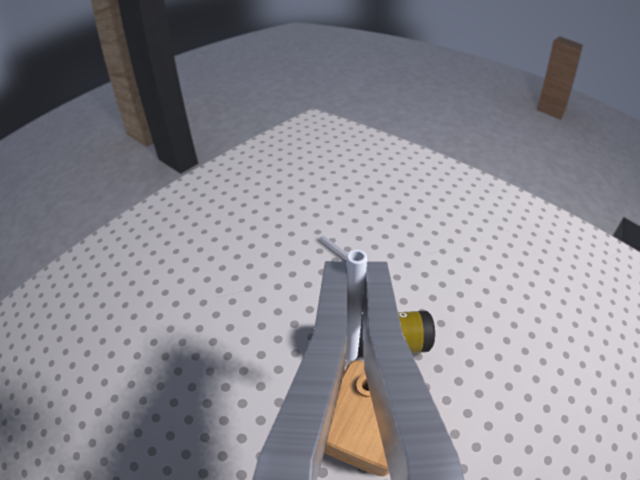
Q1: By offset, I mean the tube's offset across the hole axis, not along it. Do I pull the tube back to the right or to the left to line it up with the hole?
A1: right

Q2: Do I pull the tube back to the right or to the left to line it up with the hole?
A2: right

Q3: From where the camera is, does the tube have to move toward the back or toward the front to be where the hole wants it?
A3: front

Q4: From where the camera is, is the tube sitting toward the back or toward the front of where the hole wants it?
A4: back

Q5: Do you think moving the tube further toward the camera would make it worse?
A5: No

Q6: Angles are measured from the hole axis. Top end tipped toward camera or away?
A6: away

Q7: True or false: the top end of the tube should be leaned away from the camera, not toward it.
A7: False
